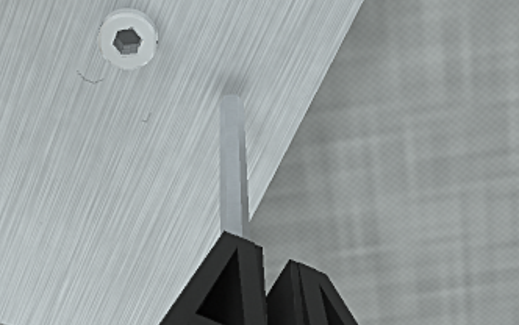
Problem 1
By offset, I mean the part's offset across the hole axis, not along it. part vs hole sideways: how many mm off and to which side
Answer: 15 mm, right
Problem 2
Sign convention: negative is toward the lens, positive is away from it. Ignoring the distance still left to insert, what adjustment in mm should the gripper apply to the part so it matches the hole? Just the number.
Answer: -8
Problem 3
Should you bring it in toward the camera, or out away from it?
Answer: In toward the camera
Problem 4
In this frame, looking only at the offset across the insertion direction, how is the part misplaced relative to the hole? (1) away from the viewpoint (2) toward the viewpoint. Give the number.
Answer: 1
